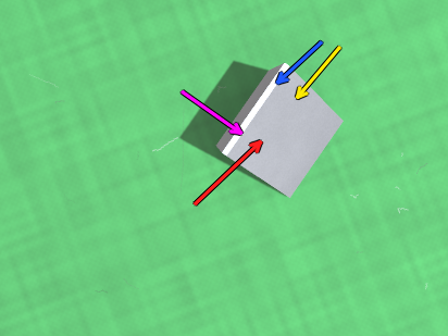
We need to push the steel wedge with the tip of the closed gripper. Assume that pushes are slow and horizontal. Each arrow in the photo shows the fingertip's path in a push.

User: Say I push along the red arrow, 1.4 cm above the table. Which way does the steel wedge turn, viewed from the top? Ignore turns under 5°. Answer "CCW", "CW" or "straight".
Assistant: straight
